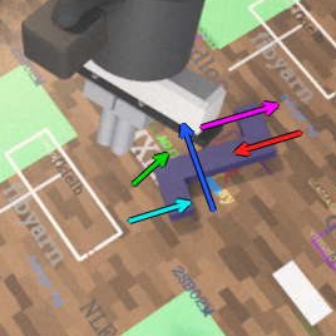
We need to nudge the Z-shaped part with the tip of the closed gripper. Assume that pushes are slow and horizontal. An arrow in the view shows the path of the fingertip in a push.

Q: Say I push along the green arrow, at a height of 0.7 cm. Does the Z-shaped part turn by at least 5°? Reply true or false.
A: true
